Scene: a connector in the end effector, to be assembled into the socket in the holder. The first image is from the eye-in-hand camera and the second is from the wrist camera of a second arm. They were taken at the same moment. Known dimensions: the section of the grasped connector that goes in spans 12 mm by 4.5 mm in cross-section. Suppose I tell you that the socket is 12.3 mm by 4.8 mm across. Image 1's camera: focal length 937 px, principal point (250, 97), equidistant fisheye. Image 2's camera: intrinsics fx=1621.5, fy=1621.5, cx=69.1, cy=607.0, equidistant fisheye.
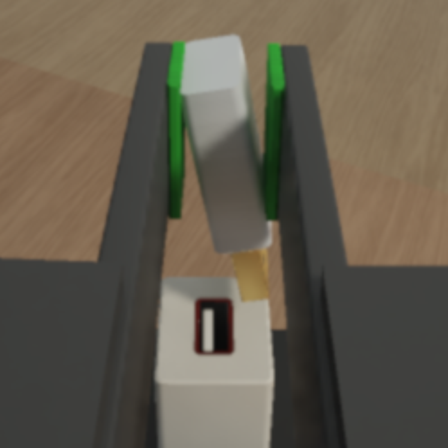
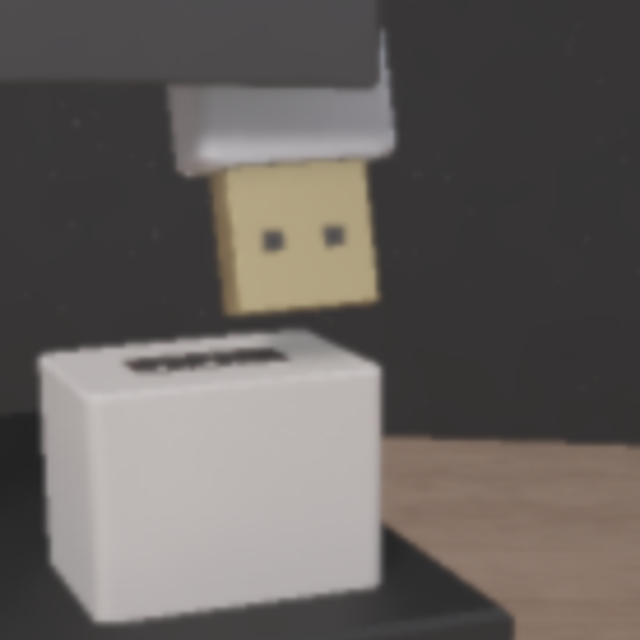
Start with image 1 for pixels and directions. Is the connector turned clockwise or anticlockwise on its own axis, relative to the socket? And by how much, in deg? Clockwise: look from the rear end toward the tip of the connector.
1° clockwise

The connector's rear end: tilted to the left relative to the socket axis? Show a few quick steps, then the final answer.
Tip at (254, 277)
30 mm back along its center line: (222, 123)
If it were straight, that would be at (261, 119)
The difference has a component of 38.5 px to the left
At about 6.83 px/mm, that's 38.5 / 6.83 = 5.6 mm
Its rear end leans asin(5.6 / 30) = 11° that way, so its tip points to the right
So: Yes

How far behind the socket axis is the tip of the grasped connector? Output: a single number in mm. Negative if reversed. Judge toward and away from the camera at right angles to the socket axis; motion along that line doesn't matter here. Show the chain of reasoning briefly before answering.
Image 1: tip at (254, 277), socket at (214, 325)
Image 2: tip at (301, 308), socket at (206, 360)
Let g be the gap along the axis, d the offset away from image 1's camera, and s the offset to the right in image 1
s ≈ 6.4 mm
In image 1 it looks 8.0 mm out along the axis: 0.74 g + 0.68 d - 0.02 s = 8.0
In image 2 it looks 8.0 mm across the axis (right is positive): 0.96 d + 0.28 s = 8.0
Solving: g = 5.0 mm, d = 6.5 mm
So: 6.5
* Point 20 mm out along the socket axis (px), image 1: (215, 227)
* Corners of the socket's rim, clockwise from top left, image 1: (199, 301), (228, 301), (229, 352), (198, 352)
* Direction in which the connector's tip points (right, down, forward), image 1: [0.16, 0.86, 0.49]
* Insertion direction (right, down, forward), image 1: [-0.03, 0.88, 0.48]
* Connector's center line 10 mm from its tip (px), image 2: (289, 188)
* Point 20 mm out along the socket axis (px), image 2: (198, 127)
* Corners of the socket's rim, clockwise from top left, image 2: (129, 361), (263, 348), (283, 359), (144, 372)
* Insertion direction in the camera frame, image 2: [0.05, 0.93, 0.35]
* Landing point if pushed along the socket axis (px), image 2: (302, 369)
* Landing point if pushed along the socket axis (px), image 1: (253, 300)

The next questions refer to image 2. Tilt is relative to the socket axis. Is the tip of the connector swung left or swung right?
It's swung right.

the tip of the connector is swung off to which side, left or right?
right

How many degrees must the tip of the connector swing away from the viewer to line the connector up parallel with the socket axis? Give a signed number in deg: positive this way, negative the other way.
10

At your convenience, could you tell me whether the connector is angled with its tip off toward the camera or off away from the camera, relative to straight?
Toward

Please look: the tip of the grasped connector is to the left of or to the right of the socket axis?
Right

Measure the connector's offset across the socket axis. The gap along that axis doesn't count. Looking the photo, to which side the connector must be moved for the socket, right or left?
Left
